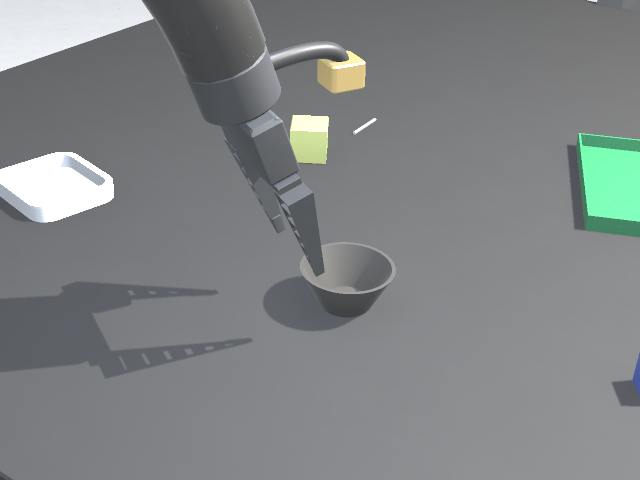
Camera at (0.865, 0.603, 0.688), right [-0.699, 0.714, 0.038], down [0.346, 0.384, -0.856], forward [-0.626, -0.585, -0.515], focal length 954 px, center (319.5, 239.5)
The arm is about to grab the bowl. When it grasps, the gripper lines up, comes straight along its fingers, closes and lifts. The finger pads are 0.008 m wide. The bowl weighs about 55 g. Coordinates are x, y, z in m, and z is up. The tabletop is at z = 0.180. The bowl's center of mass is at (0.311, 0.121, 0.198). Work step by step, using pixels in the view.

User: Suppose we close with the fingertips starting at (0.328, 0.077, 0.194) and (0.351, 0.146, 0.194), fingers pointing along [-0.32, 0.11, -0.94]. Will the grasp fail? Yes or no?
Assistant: Open fingertips: (300, 277) and (335, 318)
Their height above the table: 0.014 m
Way in: clear.
The fingers overlap it by 0.028 m from their tips.
They meet a corner or a slope.
That's too steep for friction to hold.
Answer: Yes
